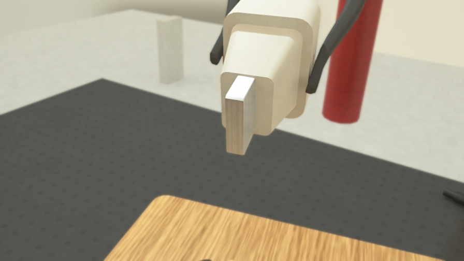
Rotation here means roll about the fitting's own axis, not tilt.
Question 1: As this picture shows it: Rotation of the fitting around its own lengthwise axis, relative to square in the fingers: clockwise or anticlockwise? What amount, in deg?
10° anticlockwise
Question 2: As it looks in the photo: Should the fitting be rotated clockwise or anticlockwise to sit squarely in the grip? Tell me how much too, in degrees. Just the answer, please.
10° clockwise
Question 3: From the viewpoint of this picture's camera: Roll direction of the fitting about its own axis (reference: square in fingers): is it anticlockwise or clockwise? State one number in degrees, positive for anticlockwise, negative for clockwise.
10
